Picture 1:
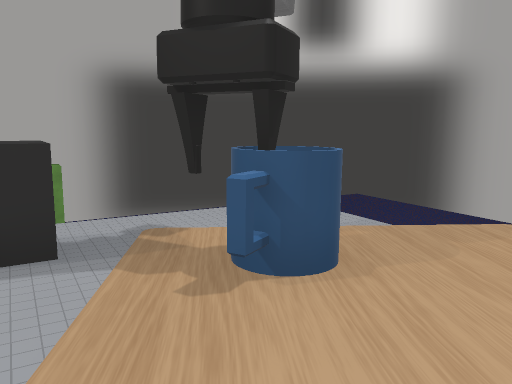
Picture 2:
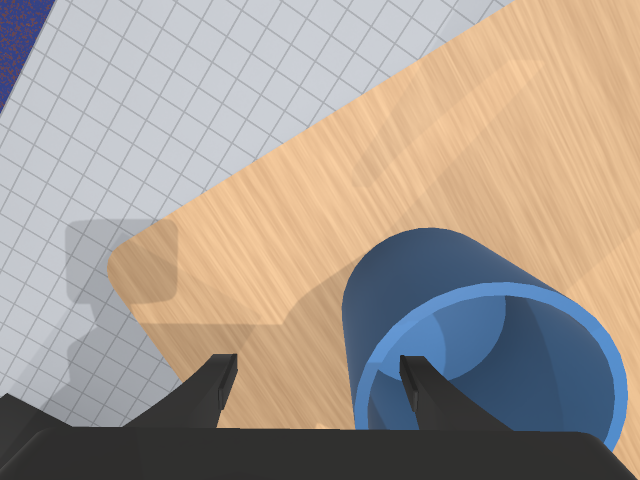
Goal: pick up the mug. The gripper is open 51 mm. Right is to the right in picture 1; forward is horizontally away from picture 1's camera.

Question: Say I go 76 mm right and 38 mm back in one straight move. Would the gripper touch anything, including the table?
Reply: Yes
